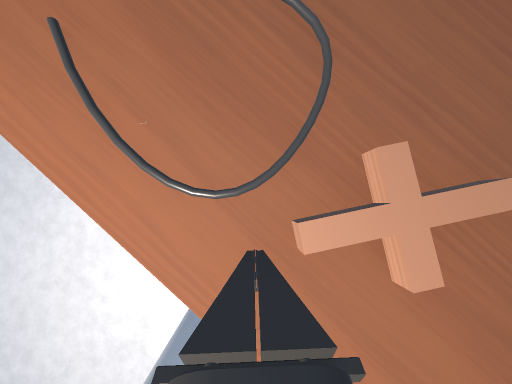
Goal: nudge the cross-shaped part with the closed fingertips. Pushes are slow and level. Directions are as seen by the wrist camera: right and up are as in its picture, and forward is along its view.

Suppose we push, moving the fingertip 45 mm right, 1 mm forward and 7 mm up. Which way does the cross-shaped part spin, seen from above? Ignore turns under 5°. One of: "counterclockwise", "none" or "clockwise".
none
